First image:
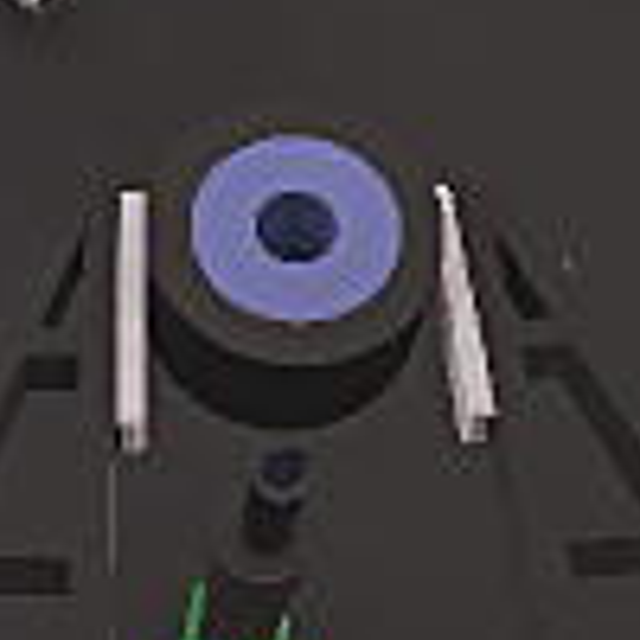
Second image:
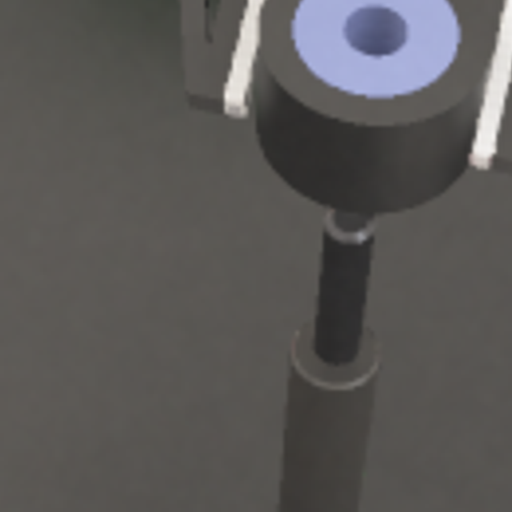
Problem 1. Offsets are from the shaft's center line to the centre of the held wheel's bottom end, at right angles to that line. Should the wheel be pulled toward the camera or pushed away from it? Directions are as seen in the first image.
pulled

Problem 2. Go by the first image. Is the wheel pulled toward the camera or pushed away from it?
pushed

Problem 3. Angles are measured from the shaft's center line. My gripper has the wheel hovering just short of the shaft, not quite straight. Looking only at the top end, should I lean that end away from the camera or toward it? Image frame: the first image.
Toward the camera.

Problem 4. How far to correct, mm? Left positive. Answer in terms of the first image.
-3.9 mm

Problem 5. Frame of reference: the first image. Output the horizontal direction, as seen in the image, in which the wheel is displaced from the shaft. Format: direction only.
left
